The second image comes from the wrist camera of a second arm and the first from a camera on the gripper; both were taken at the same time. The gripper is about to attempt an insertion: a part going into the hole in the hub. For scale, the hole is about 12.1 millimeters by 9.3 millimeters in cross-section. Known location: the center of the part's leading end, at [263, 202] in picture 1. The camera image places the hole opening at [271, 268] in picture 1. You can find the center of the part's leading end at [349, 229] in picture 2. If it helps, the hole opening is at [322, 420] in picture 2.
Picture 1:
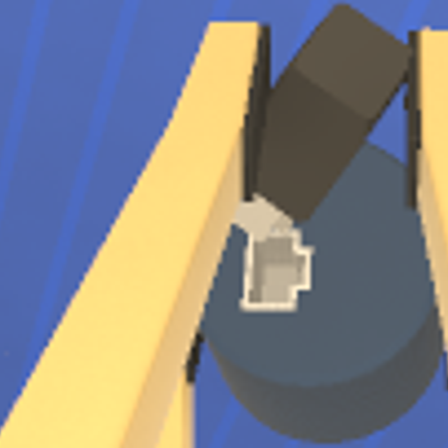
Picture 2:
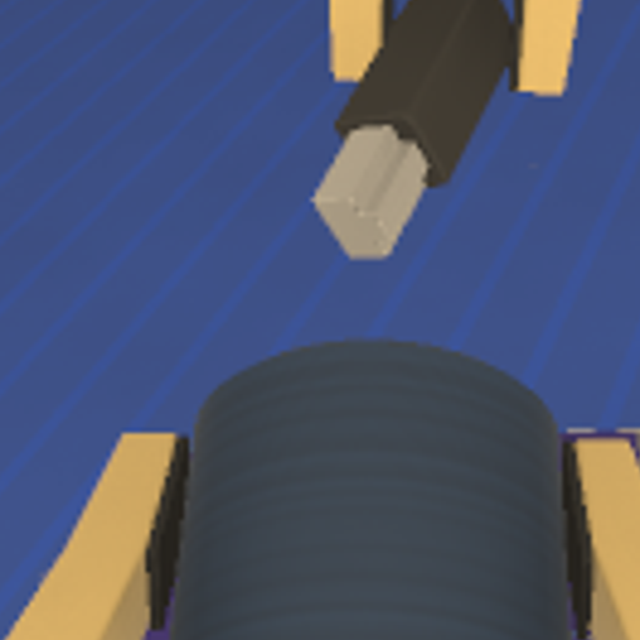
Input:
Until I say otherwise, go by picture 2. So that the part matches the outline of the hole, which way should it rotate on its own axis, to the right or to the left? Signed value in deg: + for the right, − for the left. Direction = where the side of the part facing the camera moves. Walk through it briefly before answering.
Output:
Across its tip, its midline runs from [330, 200] to [368, 258]
Matched to the hole, that would run from [349, 202] to [350, 255]
So it's rolled about 28° to the left
So: 28

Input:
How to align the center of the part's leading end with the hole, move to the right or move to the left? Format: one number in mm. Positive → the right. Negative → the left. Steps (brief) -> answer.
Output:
Tip at [349, 229], hole at [322, 420]
Gap along the axis ≈ 30.7 mm
Pushed straight in, it lands at [341, 417]
Its miss has a component of 18.4 px to the right
Scale that way ≈ 7.98 px/mm
Offset = 18.4 / 7.98 = 2.3 mm
So: -2.3

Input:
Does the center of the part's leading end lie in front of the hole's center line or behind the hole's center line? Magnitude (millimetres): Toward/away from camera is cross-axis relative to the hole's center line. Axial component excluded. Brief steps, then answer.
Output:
Picture 2: tip at [349, 229], hole at [322, 420]
Picture 1: tip at [263, 202], hole at [271, 268]
Let g be the gap along the axis, d the offset away from picture 2's camera, and s the offset to the right in picture 2
s ≈ 2.3 mm
In picture 2 it looks 26.5 mm out along the axis: 0.85 g - 0.53 d = 26.5
In picture 1 it looks 9.9 mm out along the axis: 0.37 g + 0.89 d - 0.29 s = 9.9
Solving: g = 30.6 mm, d = -0.9 mm
So: In front, 0.9 mm

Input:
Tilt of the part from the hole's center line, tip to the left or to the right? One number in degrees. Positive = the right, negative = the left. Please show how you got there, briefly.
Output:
Tip at [349, 229]
30 mm back along its center line: [427, 87]
If it were straight, that would be at [357, 76]
The difference has a component of 70.6 px to the right
At about 6.65 px/mm, that's 70.6 / 6.65 = 10.6 mm
Its tail end leans asin(10.6 / 30) = 21° that way, so its tip points to the left
So: -21
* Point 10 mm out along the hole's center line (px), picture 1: [264, 247]
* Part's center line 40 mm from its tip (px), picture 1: [336, 89]
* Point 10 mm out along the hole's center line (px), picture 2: [326, 355]
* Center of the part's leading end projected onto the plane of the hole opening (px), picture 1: [284, 272]

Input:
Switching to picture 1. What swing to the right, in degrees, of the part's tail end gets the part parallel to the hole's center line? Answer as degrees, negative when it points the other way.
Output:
-20
